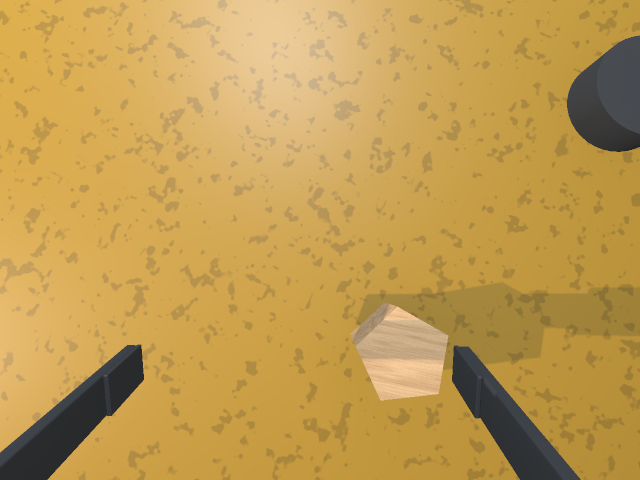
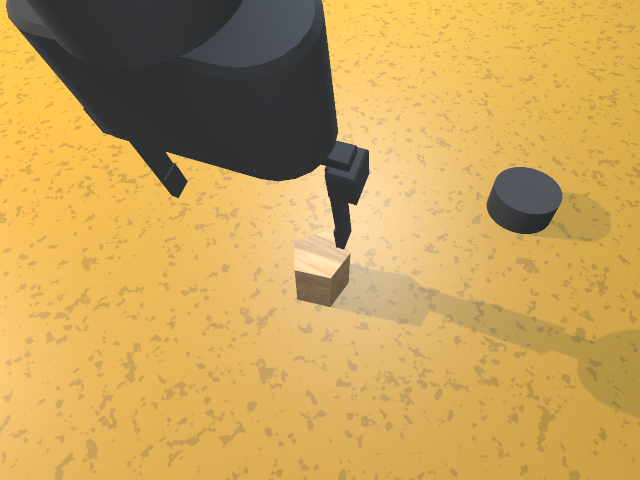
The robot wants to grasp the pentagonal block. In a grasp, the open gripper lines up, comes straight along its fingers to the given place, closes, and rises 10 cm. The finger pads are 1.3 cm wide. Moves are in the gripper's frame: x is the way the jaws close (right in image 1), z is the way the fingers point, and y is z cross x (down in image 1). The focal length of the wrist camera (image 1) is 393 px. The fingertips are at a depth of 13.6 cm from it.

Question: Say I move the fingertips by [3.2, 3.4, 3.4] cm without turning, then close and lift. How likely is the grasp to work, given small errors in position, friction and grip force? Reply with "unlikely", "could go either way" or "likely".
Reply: unlikely

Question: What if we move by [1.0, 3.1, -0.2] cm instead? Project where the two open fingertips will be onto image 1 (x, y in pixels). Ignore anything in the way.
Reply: [174, 446] and [477, 448]

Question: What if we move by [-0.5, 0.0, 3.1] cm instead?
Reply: [164, 327] and [416, 328]

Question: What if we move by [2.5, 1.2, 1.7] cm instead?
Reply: [228, 369] and [500, 370]

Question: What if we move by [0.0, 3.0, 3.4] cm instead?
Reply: [183, 390] and [424, 391]
